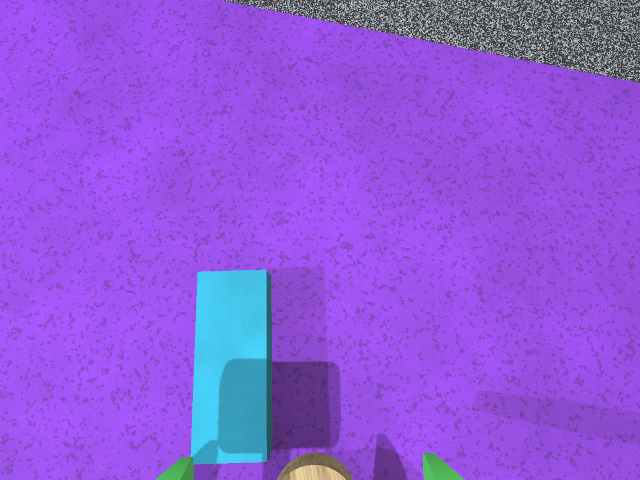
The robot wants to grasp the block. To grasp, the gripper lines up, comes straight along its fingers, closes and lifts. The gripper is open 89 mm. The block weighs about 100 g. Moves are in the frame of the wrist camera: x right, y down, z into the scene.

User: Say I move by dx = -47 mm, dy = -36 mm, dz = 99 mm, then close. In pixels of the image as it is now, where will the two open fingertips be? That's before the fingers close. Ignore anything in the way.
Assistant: (165, 323) and (308, 321)

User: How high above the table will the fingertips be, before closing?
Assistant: 10 mm

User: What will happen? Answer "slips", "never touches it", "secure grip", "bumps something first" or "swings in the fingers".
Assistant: secure grip
